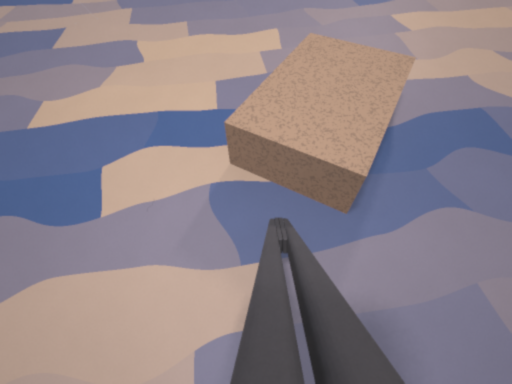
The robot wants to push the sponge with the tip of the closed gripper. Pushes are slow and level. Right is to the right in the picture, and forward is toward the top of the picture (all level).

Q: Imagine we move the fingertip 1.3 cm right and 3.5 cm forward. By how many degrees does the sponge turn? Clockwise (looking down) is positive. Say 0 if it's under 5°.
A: 0

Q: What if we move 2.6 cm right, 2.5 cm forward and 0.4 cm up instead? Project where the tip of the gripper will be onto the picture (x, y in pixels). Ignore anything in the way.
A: (326, 176)

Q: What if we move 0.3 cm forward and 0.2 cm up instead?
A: (278, 217)

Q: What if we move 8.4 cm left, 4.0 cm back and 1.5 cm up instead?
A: (45, 305)

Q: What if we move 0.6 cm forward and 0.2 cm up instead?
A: (278, 210)
